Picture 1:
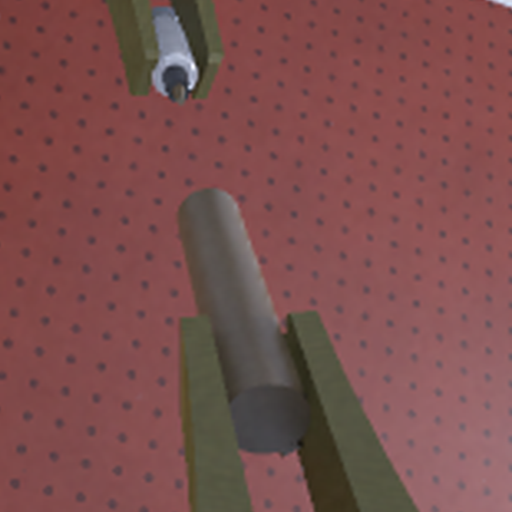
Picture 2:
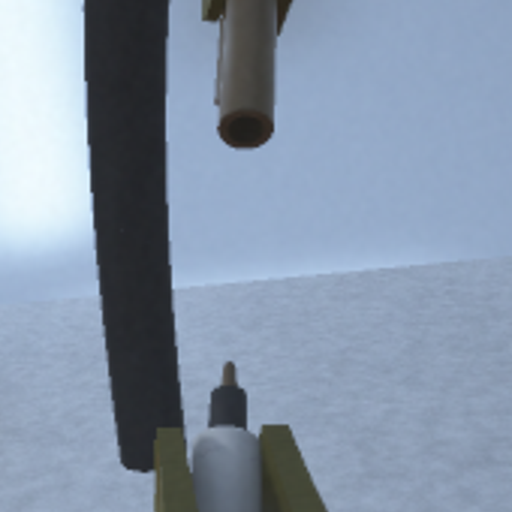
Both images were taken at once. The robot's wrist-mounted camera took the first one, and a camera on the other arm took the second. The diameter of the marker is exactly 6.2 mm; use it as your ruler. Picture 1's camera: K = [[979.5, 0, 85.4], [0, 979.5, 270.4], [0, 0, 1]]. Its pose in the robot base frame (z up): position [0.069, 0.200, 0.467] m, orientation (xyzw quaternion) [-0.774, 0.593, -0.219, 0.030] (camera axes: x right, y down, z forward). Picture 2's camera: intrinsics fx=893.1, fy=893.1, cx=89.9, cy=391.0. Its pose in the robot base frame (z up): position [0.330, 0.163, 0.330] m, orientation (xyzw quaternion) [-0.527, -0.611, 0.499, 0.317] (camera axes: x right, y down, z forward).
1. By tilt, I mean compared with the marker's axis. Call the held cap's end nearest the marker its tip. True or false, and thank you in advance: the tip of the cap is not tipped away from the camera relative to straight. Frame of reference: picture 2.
False
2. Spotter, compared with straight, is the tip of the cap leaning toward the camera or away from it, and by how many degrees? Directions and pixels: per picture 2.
Away from the camera, 3°
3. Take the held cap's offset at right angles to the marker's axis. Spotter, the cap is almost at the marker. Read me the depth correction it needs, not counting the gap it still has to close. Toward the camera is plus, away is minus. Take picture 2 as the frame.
-1.3 mm
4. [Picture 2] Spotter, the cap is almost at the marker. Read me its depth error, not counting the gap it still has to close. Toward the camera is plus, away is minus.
+1.3 mm
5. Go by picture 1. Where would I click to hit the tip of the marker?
(181, 101)
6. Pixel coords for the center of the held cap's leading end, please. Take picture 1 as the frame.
(207, 216)
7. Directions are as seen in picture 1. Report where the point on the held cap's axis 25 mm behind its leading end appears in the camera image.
(228, 287)
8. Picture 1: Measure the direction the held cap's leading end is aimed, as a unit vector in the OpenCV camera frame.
[-0.02, -0.49, 0.87]
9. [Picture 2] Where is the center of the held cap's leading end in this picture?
(245, 130)
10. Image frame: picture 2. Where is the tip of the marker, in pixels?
(229, 365)
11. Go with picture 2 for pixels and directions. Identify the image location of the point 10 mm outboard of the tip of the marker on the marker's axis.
(231, 316)
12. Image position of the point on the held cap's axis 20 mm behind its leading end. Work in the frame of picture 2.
(249, 60)
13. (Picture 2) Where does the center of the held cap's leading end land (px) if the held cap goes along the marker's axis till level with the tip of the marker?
(240, 360)
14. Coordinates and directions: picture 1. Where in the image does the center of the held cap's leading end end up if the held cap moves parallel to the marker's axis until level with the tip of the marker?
(175, 94)
